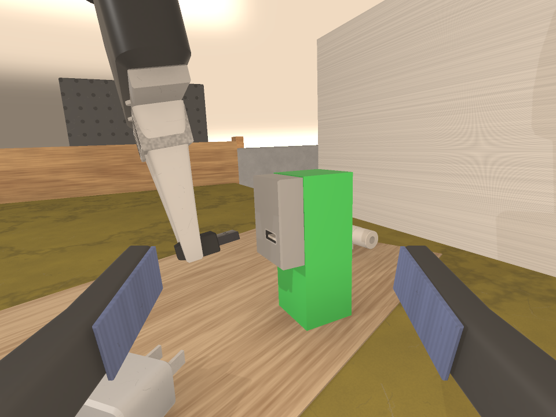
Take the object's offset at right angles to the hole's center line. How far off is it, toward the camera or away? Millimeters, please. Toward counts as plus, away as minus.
-14.8 mm
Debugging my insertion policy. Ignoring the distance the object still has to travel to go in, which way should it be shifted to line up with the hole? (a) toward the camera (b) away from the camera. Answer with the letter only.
a
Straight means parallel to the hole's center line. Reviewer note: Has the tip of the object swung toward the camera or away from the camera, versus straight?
The tip has swung 5° toward the camera.
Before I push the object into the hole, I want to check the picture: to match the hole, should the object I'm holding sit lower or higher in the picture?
lower
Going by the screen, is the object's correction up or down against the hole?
The correction is down on the screen.
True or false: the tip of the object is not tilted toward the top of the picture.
False
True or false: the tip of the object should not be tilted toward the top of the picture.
True
